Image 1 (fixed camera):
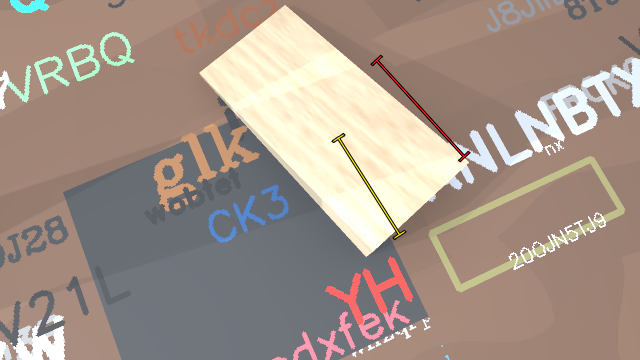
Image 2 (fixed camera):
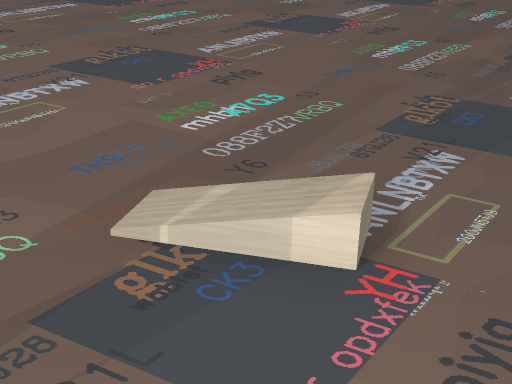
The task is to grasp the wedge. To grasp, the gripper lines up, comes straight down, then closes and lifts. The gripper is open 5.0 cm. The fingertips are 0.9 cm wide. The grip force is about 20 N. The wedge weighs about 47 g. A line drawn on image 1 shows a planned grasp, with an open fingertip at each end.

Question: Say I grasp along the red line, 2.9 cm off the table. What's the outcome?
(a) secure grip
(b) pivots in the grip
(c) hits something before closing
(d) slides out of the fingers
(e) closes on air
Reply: e
